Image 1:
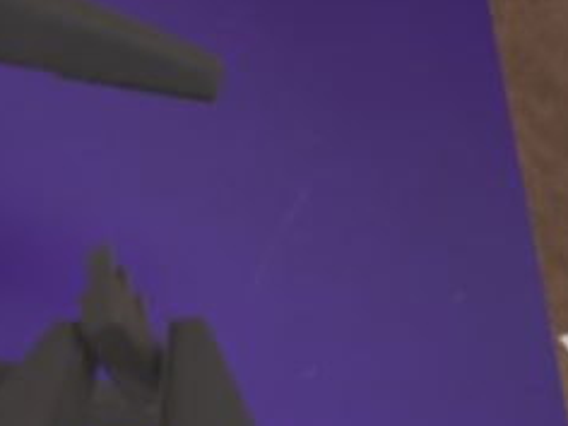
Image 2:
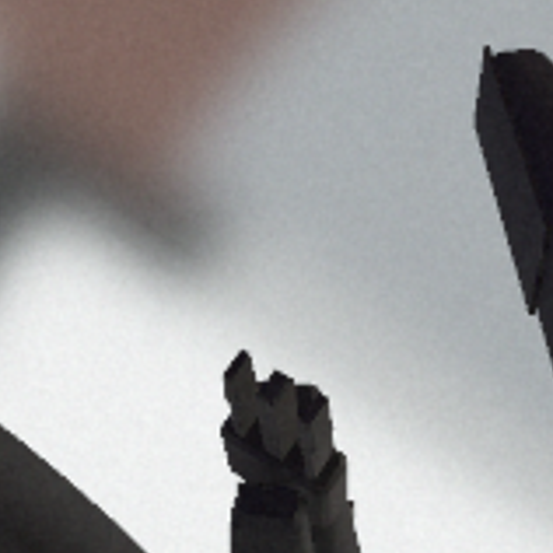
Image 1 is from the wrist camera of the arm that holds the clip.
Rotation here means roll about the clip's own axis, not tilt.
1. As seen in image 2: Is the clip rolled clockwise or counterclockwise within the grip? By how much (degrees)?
Clockwise, 26°
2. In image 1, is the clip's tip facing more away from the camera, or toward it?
Away
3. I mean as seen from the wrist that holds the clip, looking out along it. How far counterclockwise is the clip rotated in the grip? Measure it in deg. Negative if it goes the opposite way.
26
